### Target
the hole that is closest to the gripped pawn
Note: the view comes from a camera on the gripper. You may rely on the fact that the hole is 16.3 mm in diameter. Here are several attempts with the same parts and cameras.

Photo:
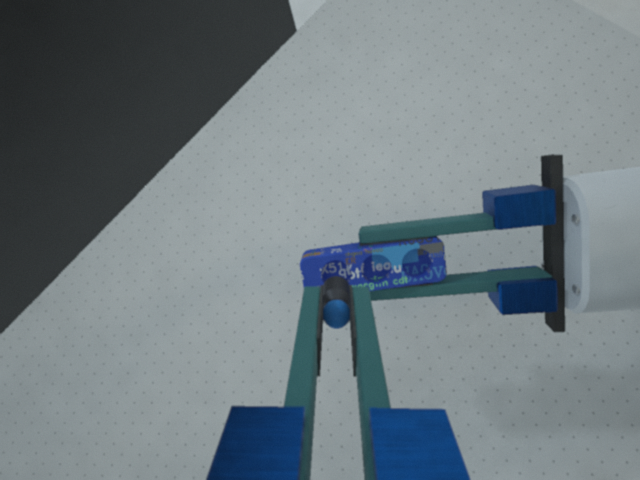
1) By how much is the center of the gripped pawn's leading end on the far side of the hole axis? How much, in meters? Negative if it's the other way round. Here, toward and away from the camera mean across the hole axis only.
-0.0025
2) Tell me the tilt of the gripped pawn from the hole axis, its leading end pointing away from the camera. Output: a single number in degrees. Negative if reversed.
-7
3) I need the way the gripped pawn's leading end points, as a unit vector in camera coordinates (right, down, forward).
[0.04, -0.33, 0.94]

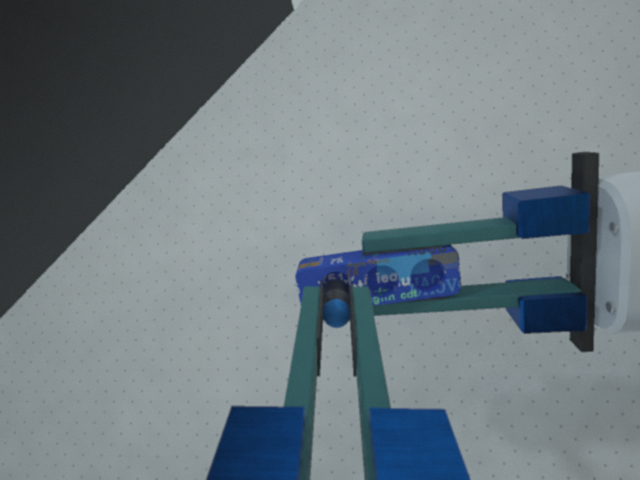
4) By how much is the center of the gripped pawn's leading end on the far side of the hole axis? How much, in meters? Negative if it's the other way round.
0.0000
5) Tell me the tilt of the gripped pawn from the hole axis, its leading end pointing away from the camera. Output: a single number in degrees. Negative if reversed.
0
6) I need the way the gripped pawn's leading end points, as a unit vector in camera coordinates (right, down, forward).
[0.04, -0.24, 0.97]

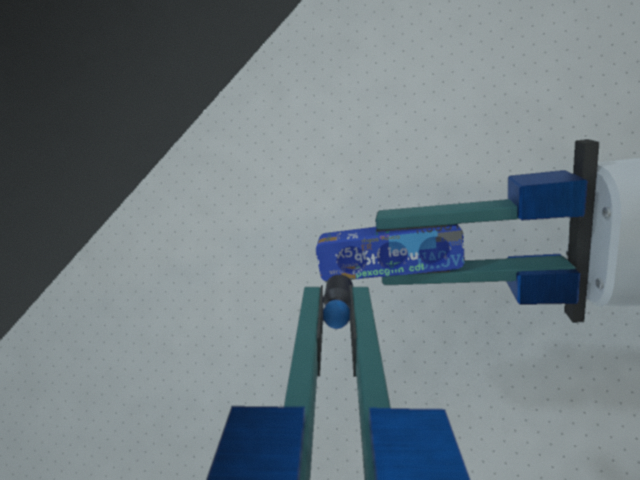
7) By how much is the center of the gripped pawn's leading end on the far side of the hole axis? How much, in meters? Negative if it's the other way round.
+0.0006
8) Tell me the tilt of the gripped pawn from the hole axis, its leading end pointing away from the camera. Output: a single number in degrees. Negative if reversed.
-3
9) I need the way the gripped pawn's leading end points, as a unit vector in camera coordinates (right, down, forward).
[0.11, -0.38, 0.92]

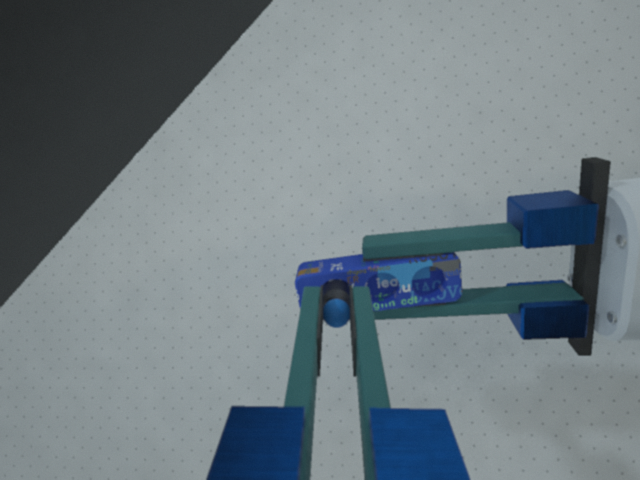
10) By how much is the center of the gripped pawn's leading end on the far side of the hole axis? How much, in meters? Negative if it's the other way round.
-0.0022
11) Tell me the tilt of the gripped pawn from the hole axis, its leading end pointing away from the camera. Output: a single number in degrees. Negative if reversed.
+6
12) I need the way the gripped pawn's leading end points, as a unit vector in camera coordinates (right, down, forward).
[0.04, -0.22, 0.97]

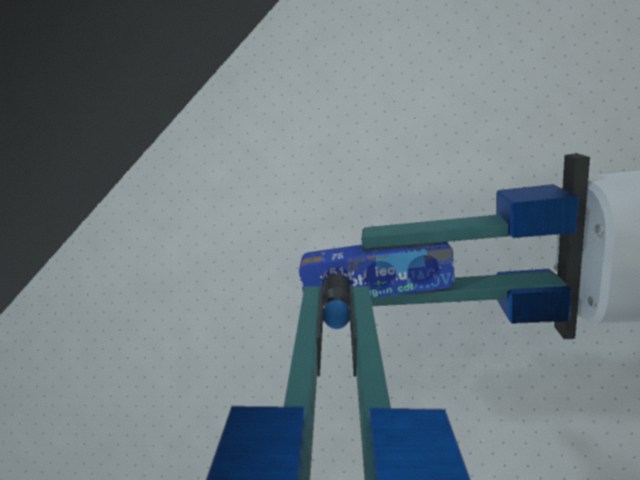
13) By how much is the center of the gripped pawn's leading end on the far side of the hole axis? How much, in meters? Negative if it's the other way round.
-0.0058
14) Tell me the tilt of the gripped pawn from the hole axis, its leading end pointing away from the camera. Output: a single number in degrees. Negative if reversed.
-5
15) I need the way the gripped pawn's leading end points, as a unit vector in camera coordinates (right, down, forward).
[0.06, -0.41, 0.91]

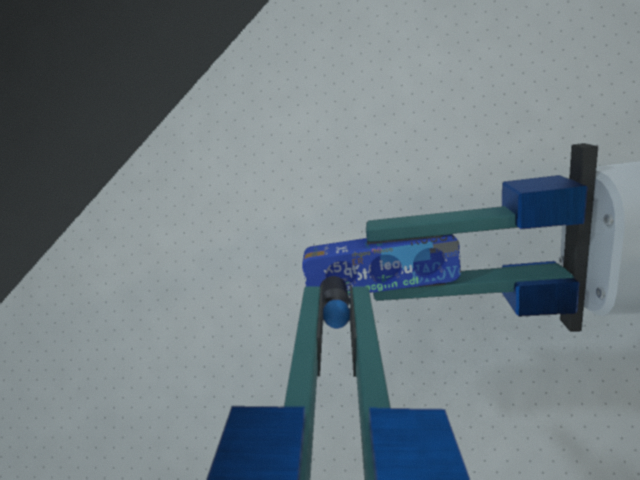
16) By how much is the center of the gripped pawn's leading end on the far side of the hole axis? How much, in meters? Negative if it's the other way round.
0.0000
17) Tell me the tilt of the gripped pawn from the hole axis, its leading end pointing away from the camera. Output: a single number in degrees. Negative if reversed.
0
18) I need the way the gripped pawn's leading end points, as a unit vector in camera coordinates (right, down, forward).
[-0.02, -0.33, 0.94]

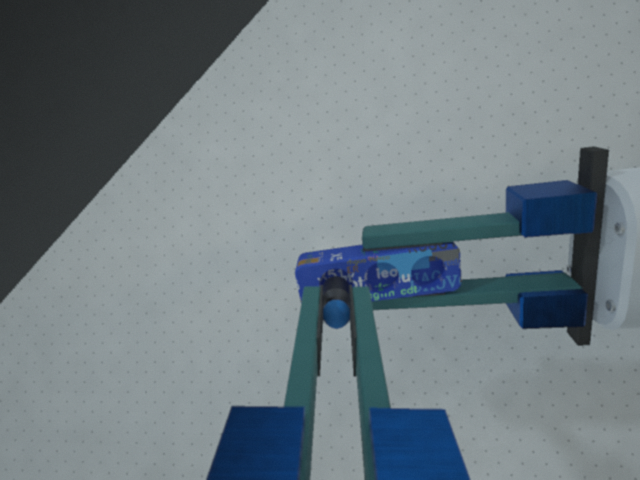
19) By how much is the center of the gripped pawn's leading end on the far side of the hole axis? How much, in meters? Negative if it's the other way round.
0.0000
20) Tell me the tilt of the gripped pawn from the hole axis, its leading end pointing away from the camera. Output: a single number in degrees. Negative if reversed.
0
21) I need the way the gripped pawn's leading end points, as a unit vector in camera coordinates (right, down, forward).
[0.04, -0.33, 0.94]

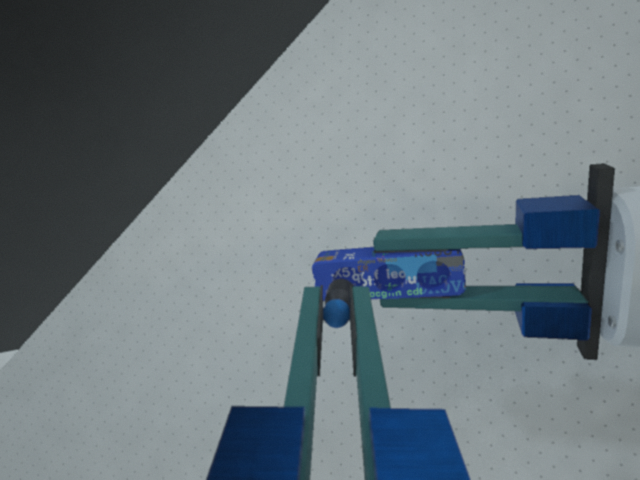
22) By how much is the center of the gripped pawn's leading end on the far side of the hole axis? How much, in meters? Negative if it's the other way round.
-0.0057
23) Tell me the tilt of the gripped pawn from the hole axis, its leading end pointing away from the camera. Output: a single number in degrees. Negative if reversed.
+5
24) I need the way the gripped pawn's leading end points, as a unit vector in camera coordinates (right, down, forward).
[0.15, -0.25, 0.96]
